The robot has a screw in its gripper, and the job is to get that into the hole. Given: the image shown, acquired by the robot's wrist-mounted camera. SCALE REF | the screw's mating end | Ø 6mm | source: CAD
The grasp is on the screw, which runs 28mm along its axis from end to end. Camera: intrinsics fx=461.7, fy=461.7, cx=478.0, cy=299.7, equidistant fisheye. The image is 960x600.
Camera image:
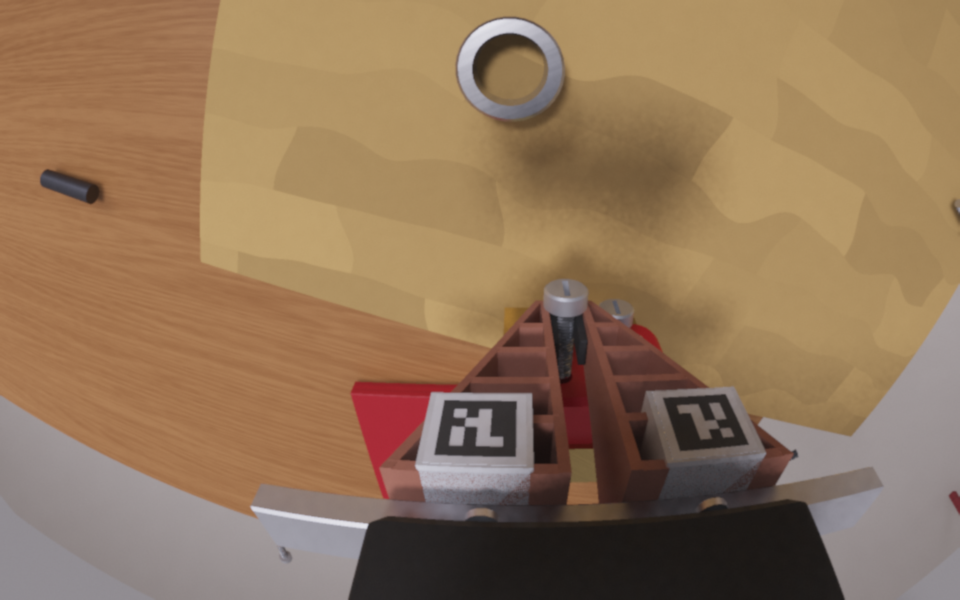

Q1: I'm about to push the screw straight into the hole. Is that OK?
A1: Yes. It's lined up and straight, so guide it straight in.
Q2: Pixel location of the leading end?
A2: (560, 372)
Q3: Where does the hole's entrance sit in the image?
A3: (560, 376)
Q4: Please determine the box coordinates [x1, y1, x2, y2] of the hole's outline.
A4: [548, 368, 572, 383]
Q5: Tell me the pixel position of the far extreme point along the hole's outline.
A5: (561, 368)
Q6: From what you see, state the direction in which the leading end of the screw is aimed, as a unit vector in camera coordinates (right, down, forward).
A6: [0.05, 0.86, 0.51]
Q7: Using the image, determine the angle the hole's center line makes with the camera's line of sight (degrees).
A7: 50°
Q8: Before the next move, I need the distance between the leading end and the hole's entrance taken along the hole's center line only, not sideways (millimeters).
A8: 1 mm
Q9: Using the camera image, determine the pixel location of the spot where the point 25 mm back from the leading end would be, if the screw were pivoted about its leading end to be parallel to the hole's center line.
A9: (565, 297)
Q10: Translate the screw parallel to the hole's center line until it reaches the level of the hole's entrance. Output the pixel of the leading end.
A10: (560, 375)
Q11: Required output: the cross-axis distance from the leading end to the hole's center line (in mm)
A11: 0 mm
